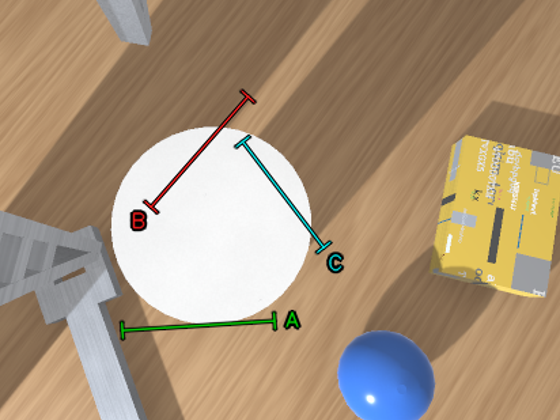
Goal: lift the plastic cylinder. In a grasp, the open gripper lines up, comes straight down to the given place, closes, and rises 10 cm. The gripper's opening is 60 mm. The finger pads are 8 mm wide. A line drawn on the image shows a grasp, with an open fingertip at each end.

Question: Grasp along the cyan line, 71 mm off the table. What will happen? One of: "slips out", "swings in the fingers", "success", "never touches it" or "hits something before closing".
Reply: slips out
